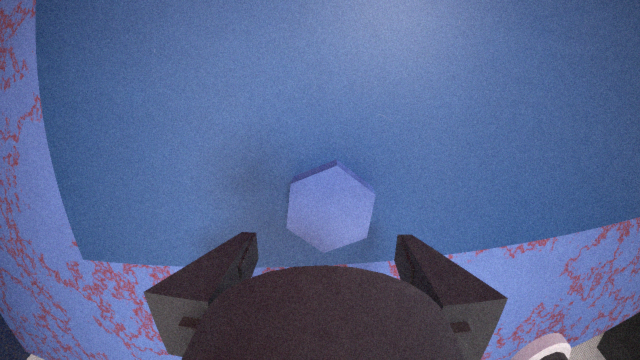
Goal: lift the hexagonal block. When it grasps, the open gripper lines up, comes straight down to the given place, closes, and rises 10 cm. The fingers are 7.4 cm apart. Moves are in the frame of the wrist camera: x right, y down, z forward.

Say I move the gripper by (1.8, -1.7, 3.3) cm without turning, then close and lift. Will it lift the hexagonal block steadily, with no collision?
No
